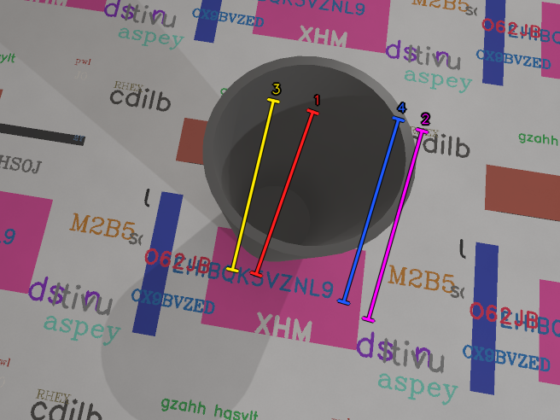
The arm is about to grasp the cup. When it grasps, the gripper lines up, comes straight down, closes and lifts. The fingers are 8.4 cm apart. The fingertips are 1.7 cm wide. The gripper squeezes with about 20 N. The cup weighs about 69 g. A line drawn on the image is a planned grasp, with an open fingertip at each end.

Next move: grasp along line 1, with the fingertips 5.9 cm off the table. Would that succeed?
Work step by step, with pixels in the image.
Open fingertips: (256, 274) and (312, 111)
Way in: clear.
The fingers overlap it by 4.9 cm from their tips.
Width at the pads: 6.8 cm
Once gripped, the pads press on it head-on.
Weight: about 69 g
Center of mass: (285, 197), 0.1 cm horizontally from the middle of where it's gripped
The pads can hold that.
Answer: Yes.
